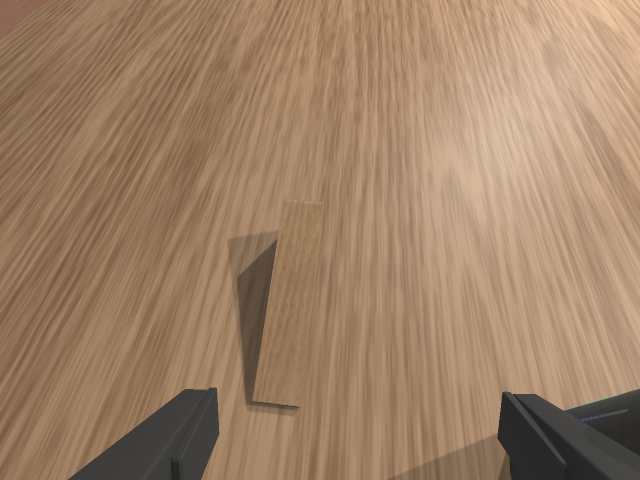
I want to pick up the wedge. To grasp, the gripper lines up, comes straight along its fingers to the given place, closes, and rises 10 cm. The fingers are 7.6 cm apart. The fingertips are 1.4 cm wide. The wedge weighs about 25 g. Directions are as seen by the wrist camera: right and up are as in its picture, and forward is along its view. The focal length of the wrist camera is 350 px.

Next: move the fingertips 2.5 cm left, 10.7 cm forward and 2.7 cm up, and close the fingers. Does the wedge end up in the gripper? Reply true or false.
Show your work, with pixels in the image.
Open fingertips: [229, 273] and [360, 274]
Their height above the table: 1.1 cm
Way in: clear.
The fingers overlap it by 1.5 cm from their tips.
Width at the pads: 2.4 cm
Once gripped, the pads press on it head-on.
Weight: about 25 g
Center of mass: [295, 273]
The pads can hold that.
Answer: true

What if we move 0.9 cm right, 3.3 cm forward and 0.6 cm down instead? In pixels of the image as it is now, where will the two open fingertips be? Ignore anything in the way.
[269, 384] and [476, 386]

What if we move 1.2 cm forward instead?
[229, 391] and [479, 395]

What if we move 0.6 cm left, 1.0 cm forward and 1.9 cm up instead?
[207, 330] and [460, 333]

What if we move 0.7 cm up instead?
[218, 384] and [498, 388]
